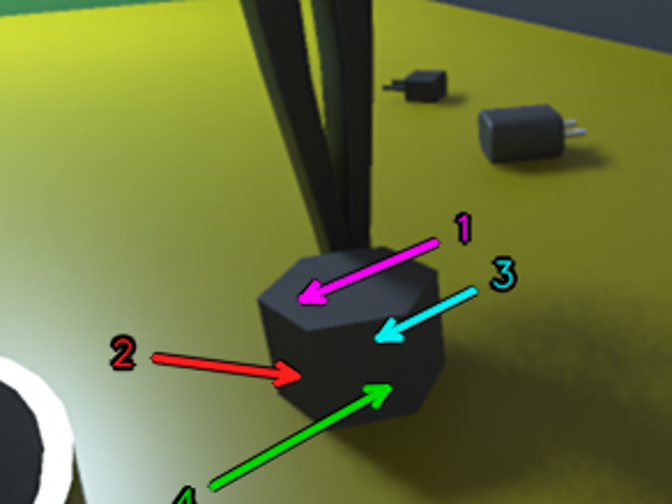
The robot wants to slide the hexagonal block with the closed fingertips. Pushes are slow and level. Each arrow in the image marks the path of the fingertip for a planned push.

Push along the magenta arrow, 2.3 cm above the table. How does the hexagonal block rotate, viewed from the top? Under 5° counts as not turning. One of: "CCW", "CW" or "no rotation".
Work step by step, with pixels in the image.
The push goes from [435, 242] to [303, 299].
In the image, it goes mostly left.
The center of mass is at [357, 332]. Projected to the push's height, it's at [354, 317].
The push's line passes above the center of mass.
Pushing left, above the center of mass, turns it counterclockwise.
Answer: CCW
